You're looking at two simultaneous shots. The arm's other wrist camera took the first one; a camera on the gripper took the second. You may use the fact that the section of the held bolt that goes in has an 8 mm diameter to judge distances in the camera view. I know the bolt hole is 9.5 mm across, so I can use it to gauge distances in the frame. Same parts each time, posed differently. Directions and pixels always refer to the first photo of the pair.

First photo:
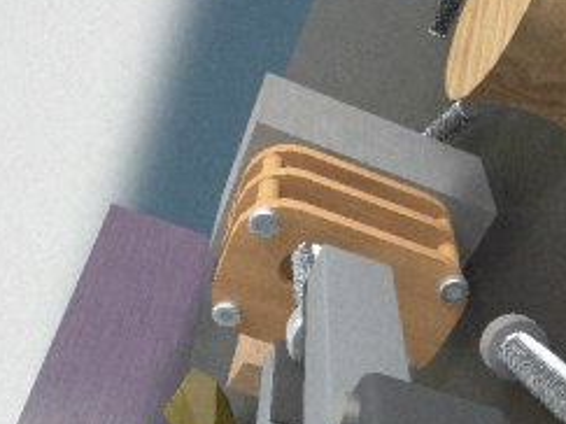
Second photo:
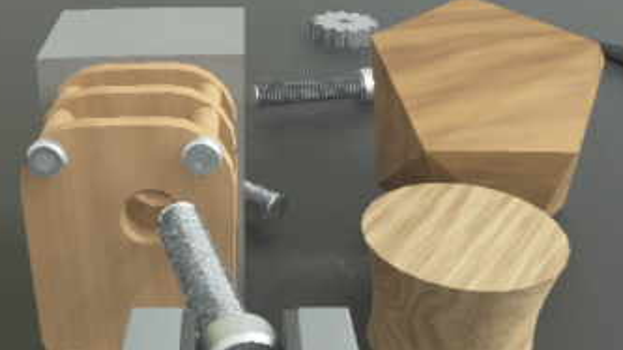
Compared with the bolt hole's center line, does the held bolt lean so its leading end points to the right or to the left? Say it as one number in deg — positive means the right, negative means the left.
-4
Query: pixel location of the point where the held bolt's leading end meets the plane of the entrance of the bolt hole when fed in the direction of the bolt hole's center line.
(309, 254)
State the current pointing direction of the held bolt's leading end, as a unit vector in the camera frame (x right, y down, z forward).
[-0.08, -0.42, 0.90]

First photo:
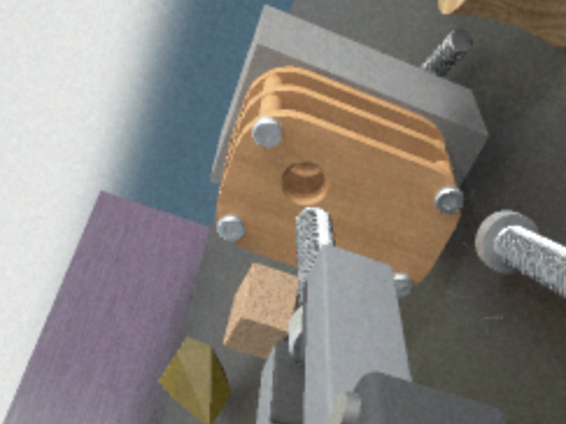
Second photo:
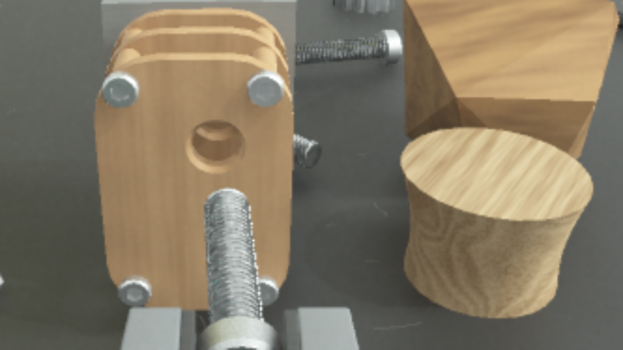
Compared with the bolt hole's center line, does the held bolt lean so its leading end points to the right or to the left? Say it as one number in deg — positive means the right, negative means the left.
-3
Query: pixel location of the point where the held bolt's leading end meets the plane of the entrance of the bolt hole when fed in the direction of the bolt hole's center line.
(314, 177)
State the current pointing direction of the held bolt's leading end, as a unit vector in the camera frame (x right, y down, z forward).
[-0.06, -0.61, 0.79]

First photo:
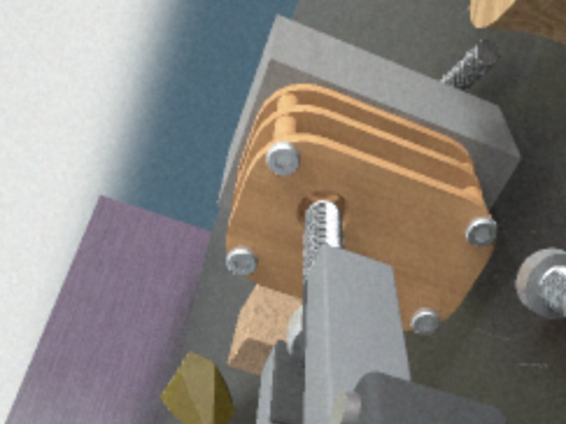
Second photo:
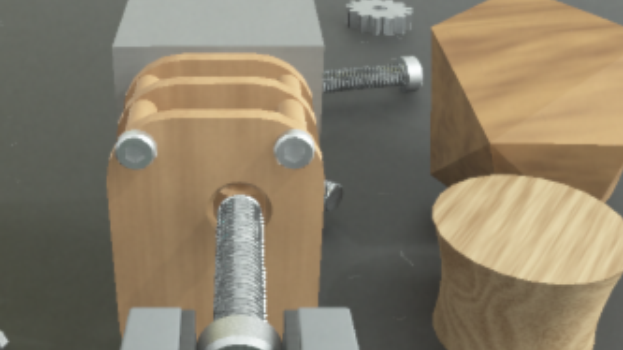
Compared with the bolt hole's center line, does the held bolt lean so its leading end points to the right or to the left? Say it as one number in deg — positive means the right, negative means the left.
0
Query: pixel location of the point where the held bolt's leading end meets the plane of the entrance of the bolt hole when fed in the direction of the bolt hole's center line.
(323, 213)
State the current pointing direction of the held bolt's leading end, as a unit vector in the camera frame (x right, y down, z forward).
[0.00, -0.64, 0.77]

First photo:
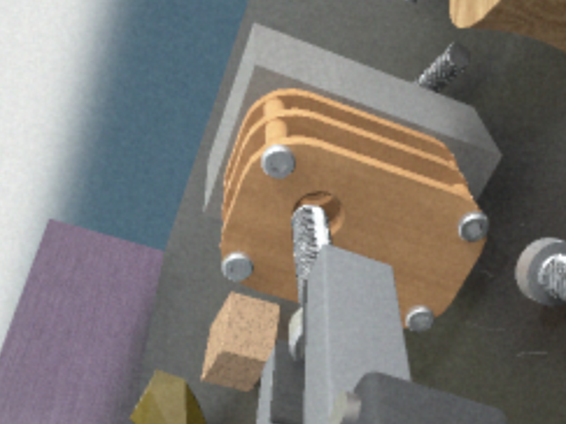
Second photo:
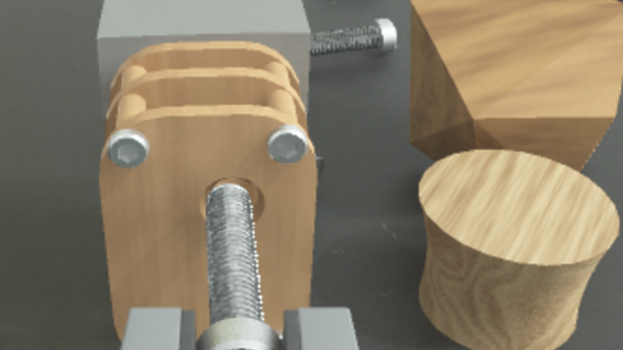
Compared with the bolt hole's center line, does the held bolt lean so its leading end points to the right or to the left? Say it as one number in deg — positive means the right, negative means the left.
0
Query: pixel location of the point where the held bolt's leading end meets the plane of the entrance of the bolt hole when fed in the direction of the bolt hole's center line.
(309, 216)
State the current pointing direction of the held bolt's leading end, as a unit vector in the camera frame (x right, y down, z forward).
[-0.08, -0.62, 0.78]
